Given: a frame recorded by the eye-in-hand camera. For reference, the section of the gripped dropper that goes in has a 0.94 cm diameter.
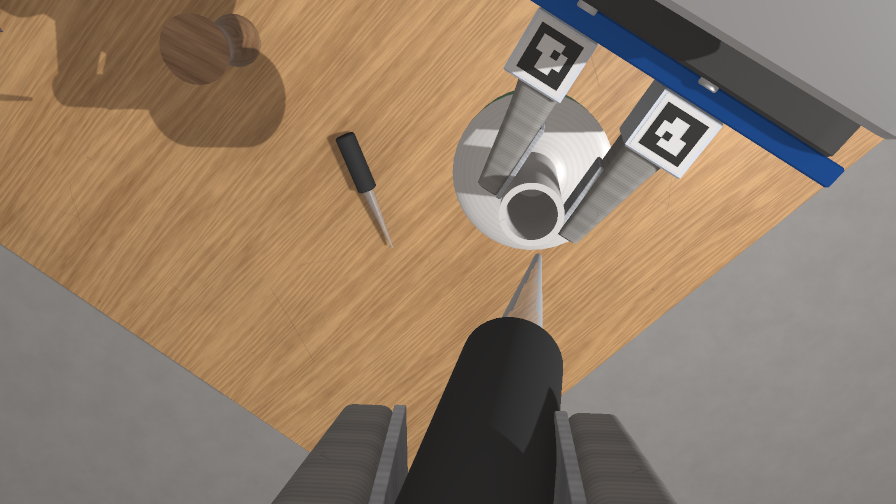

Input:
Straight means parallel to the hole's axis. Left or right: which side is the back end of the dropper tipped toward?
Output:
Left

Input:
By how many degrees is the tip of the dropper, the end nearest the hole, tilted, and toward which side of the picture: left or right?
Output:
4.7° to the right

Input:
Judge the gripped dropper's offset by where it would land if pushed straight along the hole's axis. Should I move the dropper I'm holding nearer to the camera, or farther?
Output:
I should move it nearer.

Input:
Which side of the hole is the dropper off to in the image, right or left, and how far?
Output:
Right, 2 mm
